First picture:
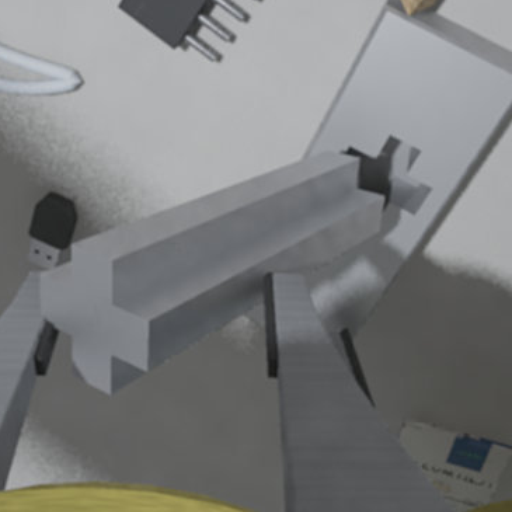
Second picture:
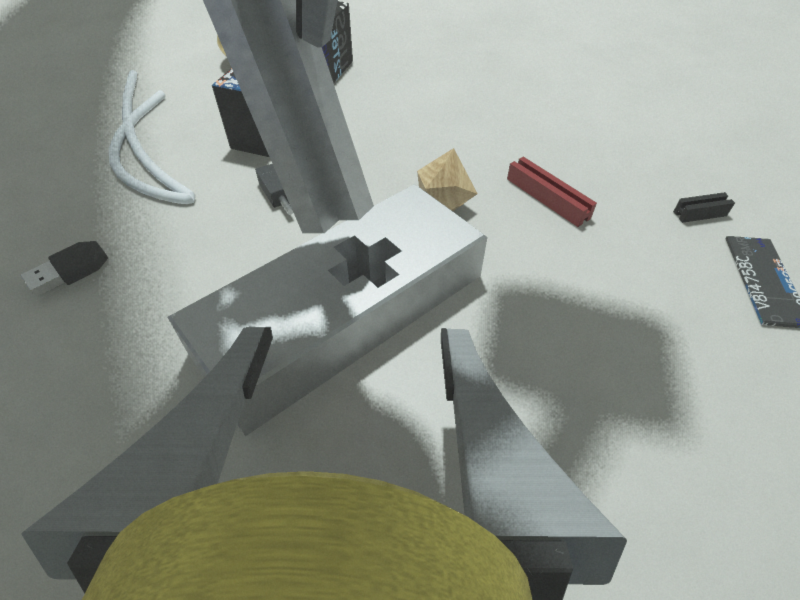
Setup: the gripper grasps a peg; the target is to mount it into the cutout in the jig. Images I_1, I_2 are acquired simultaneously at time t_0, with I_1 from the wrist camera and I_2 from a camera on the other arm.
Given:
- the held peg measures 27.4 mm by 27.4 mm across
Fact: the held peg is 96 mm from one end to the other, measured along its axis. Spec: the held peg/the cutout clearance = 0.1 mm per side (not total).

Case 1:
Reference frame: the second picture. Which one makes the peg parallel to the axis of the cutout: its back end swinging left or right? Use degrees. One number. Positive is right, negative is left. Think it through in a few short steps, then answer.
Tip at (335, 213)
50 mm back along its center line: (280, 66)
If it were straight, that would be at (318, 76)
The difference has a component of 39.9 px left
At about 3.46 px/mm, that's 39.9 / 3.46 = 11.5 mm
Its back end leans asin(11.5 / 50) = 13° that way, so its tip points right
So: 13

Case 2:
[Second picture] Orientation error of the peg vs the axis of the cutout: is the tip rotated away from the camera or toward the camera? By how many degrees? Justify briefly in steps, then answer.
If it were straight, the peg would be seen about 50° from end-on
It's seen about 69° from end-on
Its back end leans 69 - 50 = 19° away from the camera, so its tip points toward the camera
So: 19 degrees toward

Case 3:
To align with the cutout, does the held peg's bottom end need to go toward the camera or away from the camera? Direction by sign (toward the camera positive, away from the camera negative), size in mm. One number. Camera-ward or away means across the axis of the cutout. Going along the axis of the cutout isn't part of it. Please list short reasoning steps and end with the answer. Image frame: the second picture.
The second picture: tip at (335, 213), cutout at (365, 260)
The first picture: tip at (337, 201), cutout at (382, 180)
Let g be the gap along the axis, d the offset away from the second picture's camera, and s the offset to the right in the second picture
s ≈ -9.1 mm
In the second picture it looks 17.3 mm out along the axis: 0.7 g + 0.72 d + 0.02 s = 17.3
In the first picture it looks 7.7 mm out along the axis: 0.39 g - 0.72 d - 0.57 s = 7.7
Solving: g = 18.3 mm, d = 6.4 mm
So: 6.4

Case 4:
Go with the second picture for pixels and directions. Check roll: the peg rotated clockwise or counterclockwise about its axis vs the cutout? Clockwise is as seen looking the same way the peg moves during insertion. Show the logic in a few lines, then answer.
Across its tip, its midline runs from (307, 214) to (366, 213)
Matched to the cutout, that would run from (317, 207) to (356, 220)
So it's rolled about 23° counterclockwise
So: Counterclockwise
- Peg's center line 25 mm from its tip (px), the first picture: (291, 223)
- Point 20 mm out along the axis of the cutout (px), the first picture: (377, 209)
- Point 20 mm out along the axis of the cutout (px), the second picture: (362, 220)
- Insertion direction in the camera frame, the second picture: [0.00, 0.64, 0.77]
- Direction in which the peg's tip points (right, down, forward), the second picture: [0.27, 0.80, 0.53]
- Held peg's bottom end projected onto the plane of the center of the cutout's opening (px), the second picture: (340, 250)
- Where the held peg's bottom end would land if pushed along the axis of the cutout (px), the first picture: (344, 176)

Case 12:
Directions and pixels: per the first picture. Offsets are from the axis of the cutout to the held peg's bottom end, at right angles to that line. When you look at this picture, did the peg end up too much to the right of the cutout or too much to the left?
left

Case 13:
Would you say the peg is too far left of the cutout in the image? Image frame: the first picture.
Yes
